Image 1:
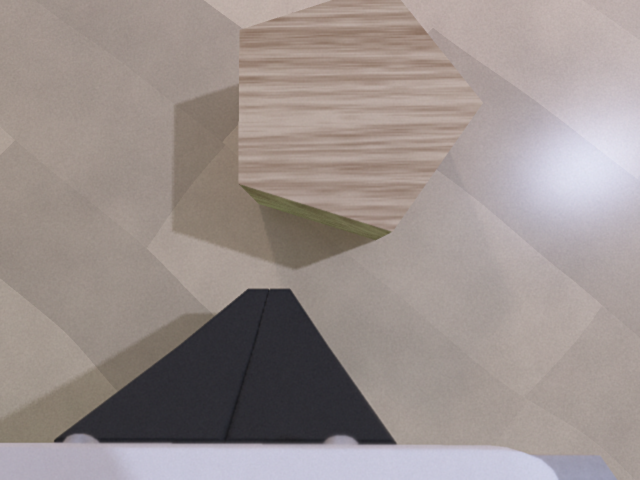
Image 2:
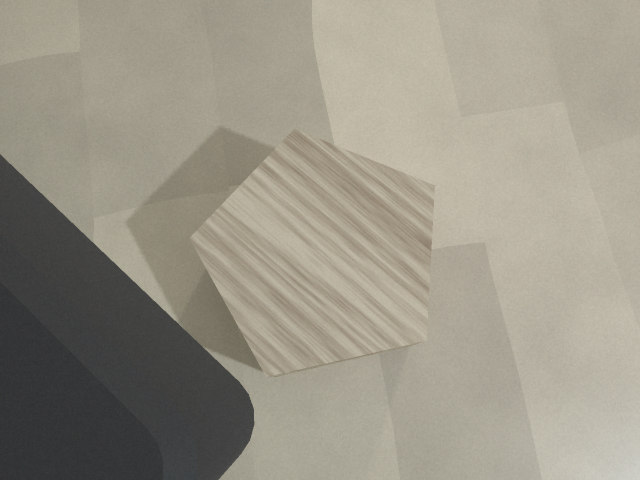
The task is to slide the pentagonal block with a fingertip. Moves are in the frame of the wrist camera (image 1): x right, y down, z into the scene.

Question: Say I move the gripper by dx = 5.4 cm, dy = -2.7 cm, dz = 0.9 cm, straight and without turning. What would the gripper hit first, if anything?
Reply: The pentagonal block

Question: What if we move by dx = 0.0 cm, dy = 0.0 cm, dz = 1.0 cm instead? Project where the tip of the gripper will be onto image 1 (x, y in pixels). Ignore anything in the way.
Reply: (274, 291)

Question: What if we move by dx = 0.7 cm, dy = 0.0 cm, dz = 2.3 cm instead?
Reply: (300, 285)

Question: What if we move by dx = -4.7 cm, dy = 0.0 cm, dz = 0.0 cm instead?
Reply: (102, 296)

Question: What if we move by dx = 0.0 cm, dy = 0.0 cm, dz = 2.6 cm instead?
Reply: (279, 285)
